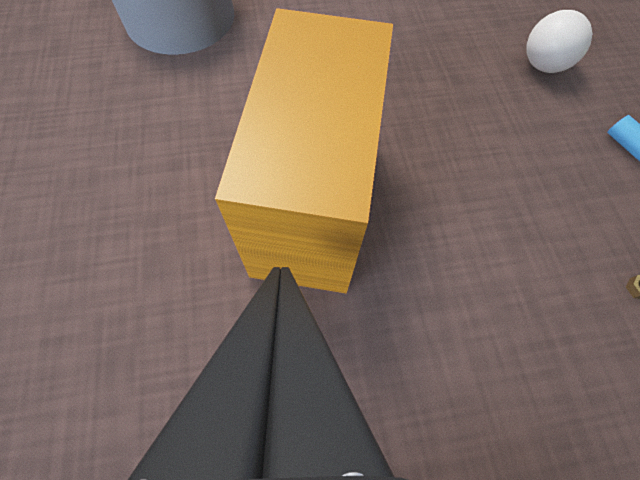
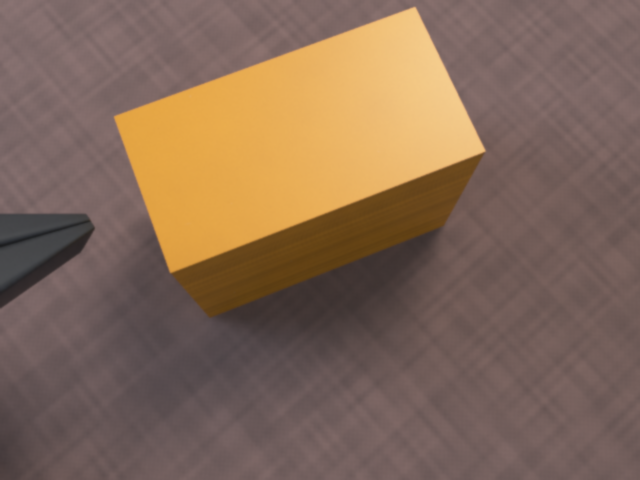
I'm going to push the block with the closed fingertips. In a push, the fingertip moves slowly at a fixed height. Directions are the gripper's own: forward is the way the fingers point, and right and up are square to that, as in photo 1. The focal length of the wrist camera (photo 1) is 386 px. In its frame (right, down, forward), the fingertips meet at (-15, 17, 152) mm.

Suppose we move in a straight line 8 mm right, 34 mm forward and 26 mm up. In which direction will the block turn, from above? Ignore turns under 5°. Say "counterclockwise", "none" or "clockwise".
none

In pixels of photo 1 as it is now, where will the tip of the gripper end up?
(301, 190)

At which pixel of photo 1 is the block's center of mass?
(314, 162)
